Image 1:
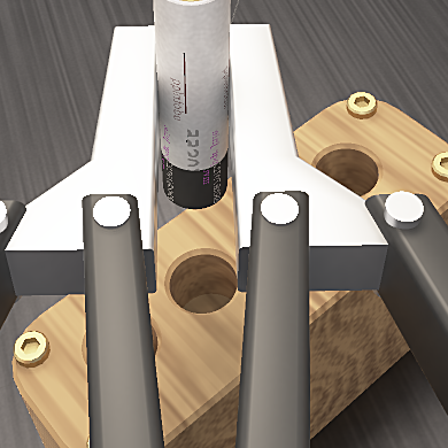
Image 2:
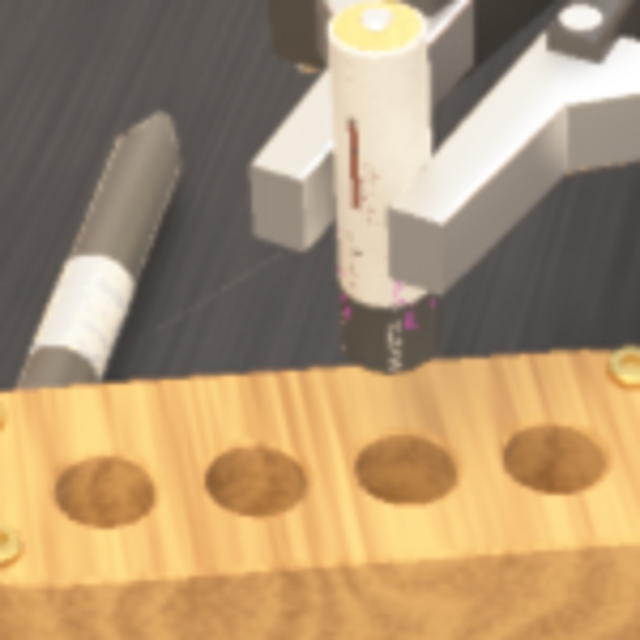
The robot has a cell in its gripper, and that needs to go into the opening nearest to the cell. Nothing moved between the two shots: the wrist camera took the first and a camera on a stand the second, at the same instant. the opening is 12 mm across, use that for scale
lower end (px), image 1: [195, 184]
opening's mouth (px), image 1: [202, 280]
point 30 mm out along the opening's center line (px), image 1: [184, 171]
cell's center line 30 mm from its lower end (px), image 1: [192, 52]
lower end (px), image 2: [389, 347]
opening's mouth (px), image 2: [405, 465]
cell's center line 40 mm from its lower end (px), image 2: [378, 56]
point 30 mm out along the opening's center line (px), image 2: [418, 270]
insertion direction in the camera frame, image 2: [0.02, 0.82, 0.58]
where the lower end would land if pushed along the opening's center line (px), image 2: [381, 484]
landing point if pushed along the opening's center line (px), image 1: [207, 259]

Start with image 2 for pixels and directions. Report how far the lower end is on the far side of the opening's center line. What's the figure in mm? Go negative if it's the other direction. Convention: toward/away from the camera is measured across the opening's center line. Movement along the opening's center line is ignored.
-3.4

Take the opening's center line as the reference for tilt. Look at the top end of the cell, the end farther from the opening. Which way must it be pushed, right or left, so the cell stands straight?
Right

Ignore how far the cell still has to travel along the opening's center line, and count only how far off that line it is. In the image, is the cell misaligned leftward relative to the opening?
Yes

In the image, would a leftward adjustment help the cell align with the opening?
No

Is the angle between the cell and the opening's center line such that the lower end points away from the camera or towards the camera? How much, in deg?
towards, 2.5°
